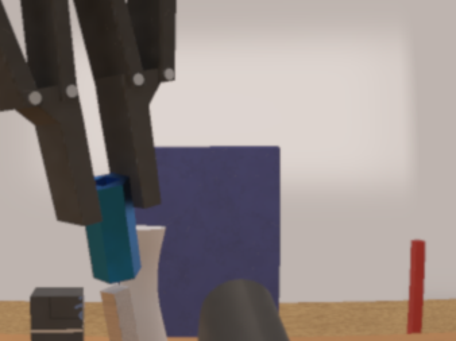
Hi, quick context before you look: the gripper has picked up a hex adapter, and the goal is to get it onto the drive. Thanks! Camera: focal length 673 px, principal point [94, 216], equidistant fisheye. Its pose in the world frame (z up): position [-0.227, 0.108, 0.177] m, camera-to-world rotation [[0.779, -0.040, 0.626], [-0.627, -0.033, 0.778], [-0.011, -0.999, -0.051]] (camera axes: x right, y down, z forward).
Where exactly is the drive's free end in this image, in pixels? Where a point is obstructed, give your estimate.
[114, 288]

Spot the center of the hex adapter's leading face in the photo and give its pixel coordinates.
[117, 273]

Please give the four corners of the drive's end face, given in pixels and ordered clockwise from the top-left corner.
[99, 291], [115, 284], [129, 286], [113, 293]

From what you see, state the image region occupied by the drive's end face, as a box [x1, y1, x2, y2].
[99, 284, 129, 293]

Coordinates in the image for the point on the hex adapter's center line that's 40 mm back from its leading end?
[104, 184]

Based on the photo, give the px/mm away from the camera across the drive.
0.7

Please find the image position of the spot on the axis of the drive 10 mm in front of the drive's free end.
[110, 266]

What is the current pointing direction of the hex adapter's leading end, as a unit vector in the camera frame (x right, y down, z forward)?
[0.14, 0.93, 0.35]

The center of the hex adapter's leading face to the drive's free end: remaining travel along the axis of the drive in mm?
8 mm

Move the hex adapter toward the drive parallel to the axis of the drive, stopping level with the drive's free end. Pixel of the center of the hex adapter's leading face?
[120, 290]

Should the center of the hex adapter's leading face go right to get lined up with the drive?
no

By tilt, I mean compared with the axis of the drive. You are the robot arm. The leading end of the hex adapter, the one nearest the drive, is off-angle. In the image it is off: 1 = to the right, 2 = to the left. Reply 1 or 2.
2

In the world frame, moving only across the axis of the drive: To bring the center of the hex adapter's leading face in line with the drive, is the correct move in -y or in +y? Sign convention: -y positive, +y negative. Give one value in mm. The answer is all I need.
-4

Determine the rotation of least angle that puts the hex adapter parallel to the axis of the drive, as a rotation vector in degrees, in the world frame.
[-9, 5, -2]

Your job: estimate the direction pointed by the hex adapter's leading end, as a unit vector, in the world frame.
[0.29, 0.15, -0.94]

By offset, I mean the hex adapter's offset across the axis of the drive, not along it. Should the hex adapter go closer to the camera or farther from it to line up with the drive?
Farther

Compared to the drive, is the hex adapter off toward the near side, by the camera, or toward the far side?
Toward the near side, 3 mm.

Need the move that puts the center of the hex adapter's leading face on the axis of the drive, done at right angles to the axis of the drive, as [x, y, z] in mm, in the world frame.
[0.1, 4.0, 0.0]

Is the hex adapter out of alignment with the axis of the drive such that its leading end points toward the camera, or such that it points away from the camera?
away

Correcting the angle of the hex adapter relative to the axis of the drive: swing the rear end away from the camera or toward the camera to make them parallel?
away

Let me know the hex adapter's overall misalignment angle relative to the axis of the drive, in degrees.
9.9 degrees
